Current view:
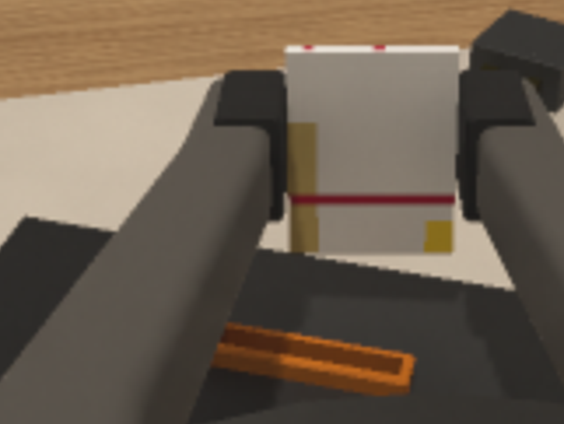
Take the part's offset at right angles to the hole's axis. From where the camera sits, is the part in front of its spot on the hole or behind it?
behind
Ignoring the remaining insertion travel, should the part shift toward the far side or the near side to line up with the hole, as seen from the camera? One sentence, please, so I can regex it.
It should shift toward the near side.
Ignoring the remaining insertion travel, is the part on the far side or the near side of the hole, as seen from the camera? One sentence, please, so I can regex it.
It is on the far side.
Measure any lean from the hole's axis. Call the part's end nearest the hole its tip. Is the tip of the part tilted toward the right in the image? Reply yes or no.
yes
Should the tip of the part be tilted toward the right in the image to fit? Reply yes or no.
no
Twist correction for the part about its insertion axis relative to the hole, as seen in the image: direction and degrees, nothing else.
clockwise 12°
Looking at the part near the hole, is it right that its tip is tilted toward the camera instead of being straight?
Yes
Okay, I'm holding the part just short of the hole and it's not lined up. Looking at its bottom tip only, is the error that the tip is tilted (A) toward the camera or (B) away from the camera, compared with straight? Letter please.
A
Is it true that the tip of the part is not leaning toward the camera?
No
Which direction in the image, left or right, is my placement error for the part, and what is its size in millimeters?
Right, 8 mm
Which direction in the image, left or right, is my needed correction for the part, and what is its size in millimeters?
Left, 8 mm
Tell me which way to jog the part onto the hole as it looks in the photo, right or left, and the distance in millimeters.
Left, 8 millimeters
